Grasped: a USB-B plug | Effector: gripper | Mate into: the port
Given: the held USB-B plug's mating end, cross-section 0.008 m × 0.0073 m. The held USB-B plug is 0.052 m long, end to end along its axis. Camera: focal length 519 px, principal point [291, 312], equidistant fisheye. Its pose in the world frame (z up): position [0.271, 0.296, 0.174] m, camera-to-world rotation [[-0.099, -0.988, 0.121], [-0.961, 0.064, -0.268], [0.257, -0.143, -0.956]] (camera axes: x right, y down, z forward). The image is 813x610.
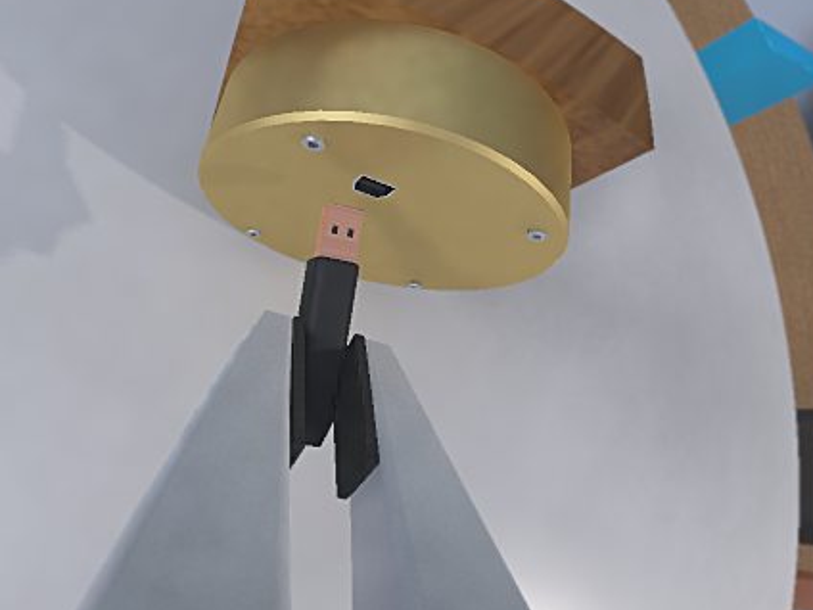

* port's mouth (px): [372, 187]
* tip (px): [341, 208]
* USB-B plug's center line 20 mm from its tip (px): [327, 298]
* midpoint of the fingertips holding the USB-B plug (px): [318, 346]
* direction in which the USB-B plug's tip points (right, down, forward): [0.16, -0.99, 0.03]
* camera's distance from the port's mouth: 12.0 cm
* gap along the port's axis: 0.0078 m
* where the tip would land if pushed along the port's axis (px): [348, 178]

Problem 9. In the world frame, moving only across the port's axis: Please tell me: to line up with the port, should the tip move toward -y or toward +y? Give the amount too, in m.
0.0059 m -y

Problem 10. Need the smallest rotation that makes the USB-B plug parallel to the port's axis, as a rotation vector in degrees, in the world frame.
[3, 9, -6]

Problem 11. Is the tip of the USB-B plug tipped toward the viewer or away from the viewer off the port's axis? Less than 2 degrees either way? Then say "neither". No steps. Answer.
toward

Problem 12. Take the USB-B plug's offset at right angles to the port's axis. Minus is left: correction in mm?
5.9 mm

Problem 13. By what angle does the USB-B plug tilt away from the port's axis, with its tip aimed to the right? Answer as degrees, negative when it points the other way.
-4

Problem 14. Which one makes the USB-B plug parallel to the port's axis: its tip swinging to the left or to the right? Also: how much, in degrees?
4 degrees right
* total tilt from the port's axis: 11 degrees
